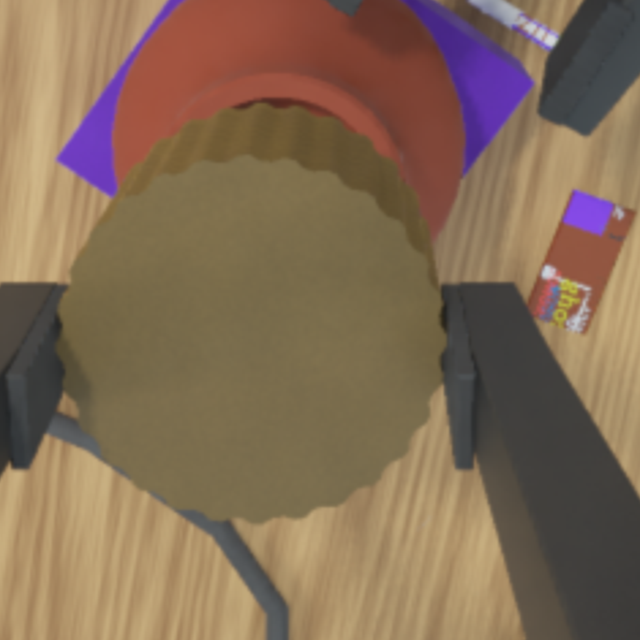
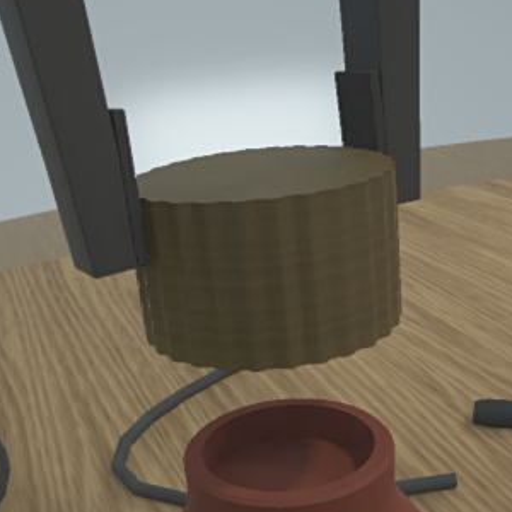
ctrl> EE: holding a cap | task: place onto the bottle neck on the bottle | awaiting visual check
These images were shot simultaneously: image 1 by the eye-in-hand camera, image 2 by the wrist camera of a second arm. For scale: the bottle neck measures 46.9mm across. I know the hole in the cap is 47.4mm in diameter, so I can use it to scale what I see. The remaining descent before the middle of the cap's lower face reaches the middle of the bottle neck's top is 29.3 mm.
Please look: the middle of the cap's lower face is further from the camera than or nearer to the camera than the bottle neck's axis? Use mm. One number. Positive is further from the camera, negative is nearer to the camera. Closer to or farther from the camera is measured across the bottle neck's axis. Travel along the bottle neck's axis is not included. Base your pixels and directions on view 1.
1.8
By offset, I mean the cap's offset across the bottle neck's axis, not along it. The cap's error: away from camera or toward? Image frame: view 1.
Away from the camera.
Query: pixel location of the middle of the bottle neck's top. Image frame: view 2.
(288, 444)
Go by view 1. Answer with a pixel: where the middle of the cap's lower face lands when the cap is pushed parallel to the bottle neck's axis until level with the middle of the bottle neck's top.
(277, 209)
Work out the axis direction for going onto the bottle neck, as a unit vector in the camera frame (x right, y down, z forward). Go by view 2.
[0.12, 0.89, 0.45]
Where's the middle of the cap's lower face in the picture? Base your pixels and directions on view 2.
(272, 317)
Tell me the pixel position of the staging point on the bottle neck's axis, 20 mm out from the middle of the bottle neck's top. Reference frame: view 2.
(281, 361)
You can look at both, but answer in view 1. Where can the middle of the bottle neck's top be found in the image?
(278, 199)
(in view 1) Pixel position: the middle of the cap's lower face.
(266, 265)
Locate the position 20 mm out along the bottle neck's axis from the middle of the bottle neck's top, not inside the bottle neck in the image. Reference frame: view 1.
(271, 235)
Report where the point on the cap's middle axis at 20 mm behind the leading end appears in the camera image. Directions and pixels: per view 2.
(263, 224)
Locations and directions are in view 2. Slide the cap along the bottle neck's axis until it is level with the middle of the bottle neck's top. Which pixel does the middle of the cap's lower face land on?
(284, 440)
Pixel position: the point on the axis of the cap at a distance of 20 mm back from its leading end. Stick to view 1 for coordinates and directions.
(257, 312)
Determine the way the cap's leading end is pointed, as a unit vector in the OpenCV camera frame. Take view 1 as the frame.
[0.00, -0.16, 0.99]
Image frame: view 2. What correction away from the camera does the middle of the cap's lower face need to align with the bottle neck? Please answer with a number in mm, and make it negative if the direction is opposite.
-1.7
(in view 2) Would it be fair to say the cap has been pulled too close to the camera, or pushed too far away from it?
pushed
